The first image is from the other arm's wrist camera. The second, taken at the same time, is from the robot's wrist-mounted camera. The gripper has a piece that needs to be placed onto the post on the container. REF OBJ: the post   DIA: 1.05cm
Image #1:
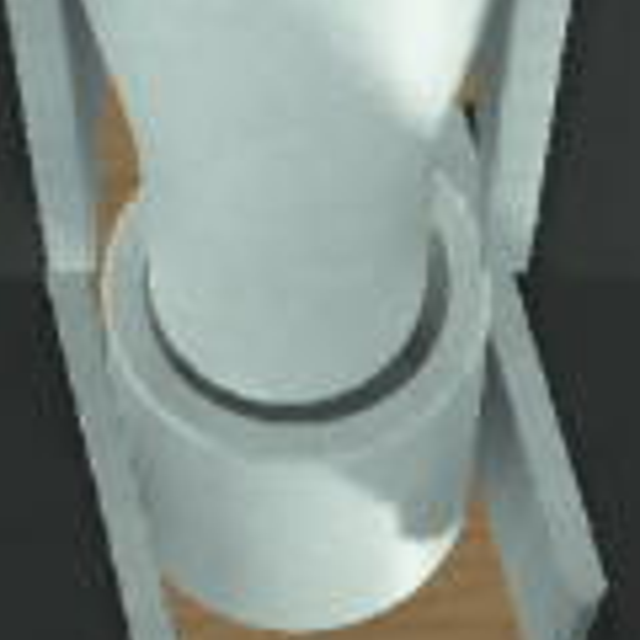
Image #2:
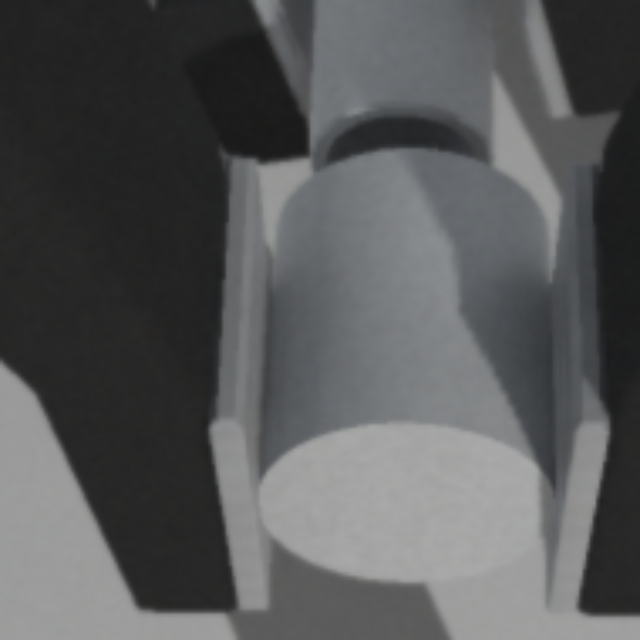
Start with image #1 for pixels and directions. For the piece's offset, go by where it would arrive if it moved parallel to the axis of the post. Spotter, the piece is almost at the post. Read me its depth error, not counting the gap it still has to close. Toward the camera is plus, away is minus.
-1.4 mm

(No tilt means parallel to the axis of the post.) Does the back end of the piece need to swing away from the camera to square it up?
Yes
